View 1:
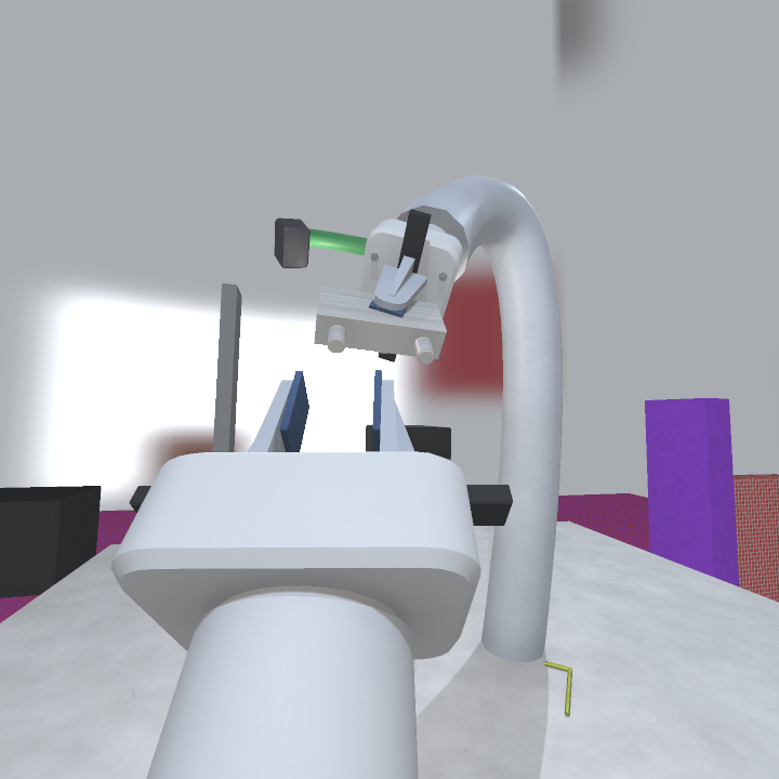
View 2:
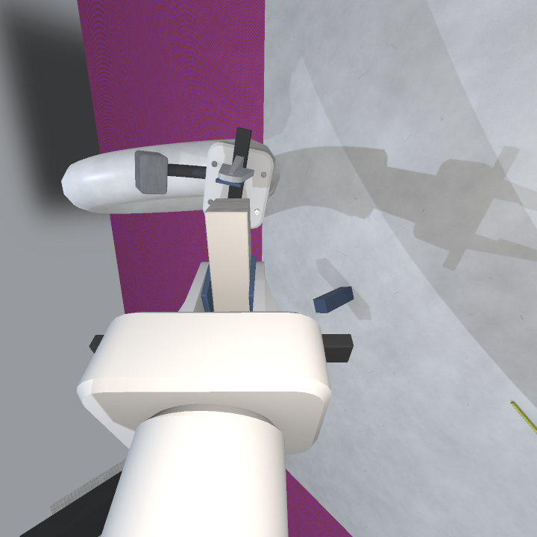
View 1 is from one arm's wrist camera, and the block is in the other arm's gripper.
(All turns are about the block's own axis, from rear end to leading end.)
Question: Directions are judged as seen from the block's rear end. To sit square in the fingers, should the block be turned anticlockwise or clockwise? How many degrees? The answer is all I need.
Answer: 0°

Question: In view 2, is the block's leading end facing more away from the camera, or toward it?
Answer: away
